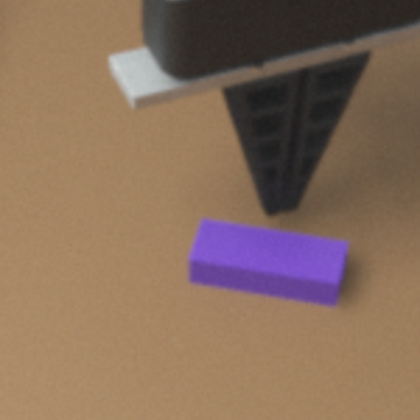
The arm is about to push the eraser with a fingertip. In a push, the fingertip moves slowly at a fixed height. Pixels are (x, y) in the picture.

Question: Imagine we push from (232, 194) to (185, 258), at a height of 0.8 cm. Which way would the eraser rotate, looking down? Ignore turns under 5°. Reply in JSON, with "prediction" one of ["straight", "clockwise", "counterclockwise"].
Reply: {"prediction": "counterclockwise"}
